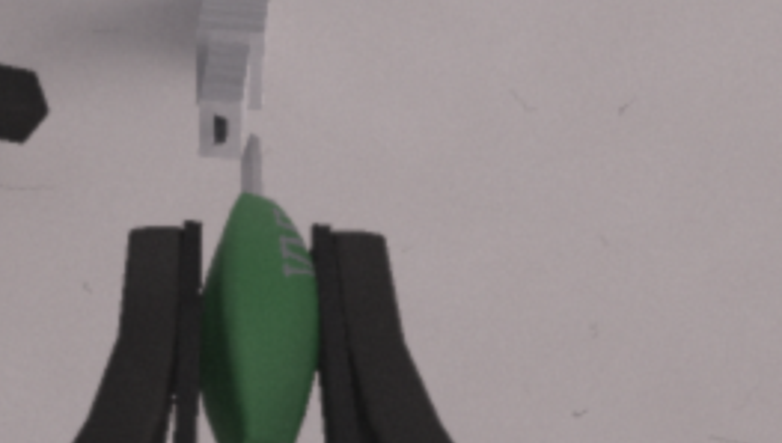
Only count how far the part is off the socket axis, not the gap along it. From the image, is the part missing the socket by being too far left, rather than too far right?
No
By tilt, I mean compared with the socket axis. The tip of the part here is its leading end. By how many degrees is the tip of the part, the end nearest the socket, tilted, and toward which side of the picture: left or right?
5° to the left
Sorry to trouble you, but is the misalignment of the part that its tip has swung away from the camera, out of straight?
Yes
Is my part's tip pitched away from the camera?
Yes.
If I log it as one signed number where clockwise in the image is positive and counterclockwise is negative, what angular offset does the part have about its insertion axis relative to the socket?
16°
